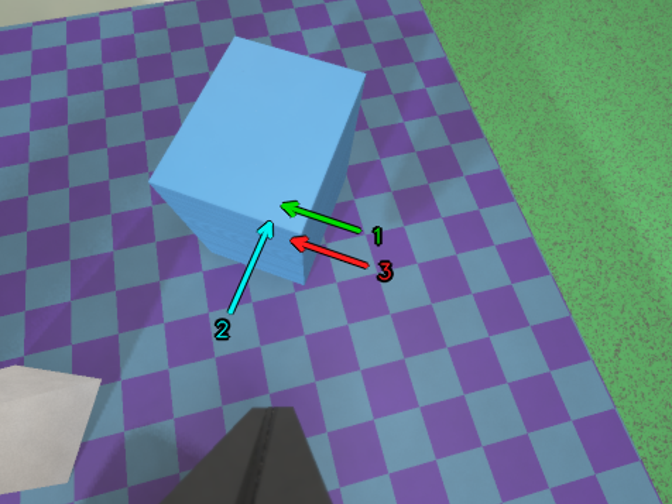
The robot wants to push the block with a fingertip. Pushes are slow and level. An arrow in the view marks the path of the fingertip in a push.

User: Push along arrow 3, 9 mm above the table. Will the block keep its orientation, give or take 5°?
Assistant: No.
